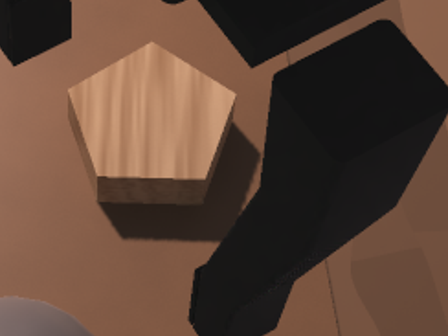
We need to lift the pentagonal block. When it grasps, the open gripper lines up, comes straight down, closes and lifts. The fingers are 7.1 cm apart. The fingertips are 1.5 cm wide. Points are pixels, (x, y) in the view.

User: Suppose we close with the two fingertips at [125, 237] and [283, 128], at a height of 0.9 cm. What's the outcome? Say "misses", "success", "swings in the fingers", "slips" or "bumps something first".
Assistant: slips
